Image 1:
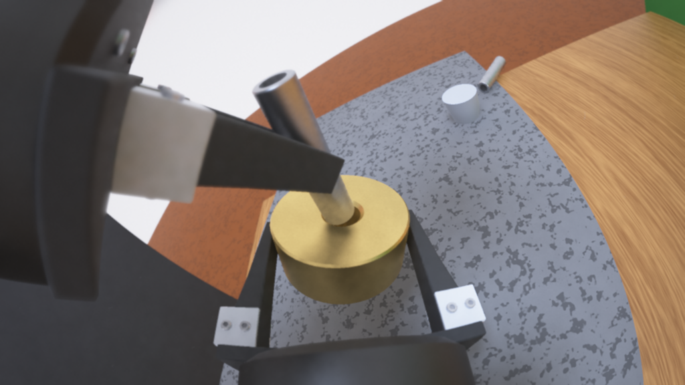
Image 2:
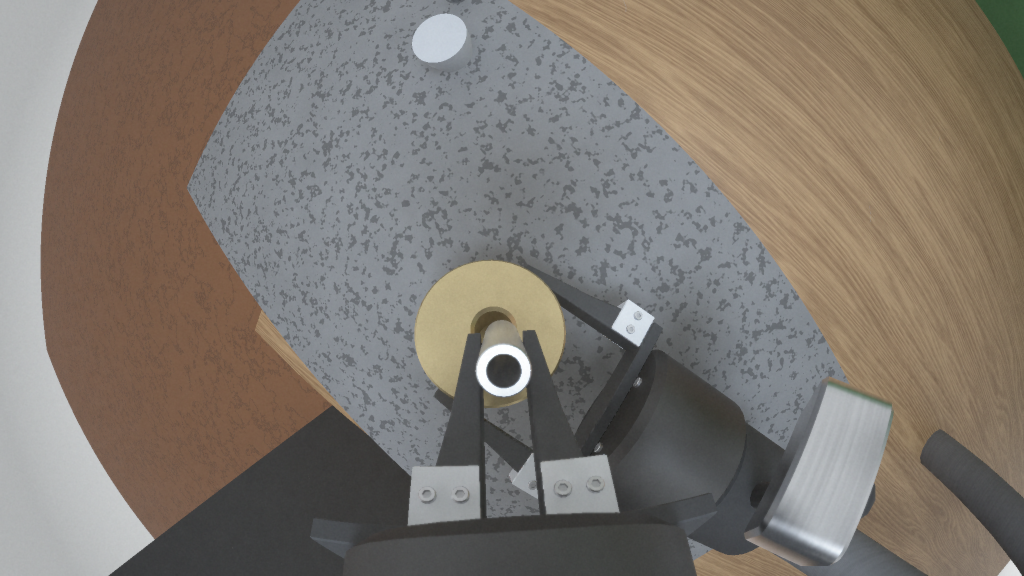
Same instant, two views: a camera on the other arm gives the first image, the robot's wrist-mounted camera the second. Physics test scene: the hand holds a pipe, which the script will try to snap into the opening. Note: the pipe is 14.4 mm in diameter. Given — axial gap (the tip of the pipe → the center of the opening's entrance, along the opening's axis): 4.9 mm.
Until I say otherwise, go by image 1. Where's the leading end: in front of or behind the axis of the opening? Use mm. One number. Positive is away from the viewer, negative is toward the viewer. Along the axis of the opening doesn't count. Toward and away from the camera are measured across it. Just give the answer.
-5.5
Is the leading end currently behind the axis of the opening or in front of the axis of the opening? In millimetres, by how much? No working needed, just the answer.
5.5 mm in front
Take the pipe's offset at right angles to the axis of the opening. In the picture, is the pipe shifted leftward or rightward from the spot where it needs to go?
It's shifted leftward.
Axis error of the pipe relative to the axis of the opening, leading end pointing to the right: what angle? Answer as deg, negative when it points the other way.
15
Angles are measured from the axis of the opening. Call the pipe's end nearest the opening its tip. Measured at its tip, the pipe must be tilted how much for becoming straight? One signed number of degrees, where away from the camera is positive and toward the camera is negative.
-11°
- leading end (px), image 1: (338, 211)
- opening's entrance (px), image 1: (342, 212)
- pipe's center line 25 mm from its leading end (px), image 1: (318, 172)
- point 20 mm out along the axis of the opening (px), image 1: (340, 176)
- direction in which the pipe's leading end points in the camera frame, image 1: [0.29, 0.65, 0.70]
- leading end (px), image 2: (501, 337)
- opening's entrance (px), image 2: (493, 328)
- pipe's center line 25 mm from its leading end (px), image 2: (502, 346)
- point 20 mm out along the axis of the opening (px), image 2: (492, 318)
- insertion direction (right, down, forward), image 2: [-0.03, 0.31, 0.95]
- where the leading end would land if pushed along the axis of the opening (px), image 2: (501, 339)
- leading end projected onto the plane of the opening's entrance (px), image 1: (339, 219)
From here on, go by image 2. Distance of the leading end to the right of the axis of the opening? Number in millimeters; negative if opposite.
3.5
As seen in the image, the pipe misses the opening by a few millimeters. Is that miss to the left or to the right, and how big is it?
To the right, 3.5 mm
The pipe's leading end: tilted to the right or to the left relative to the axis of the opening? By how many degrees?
1° left
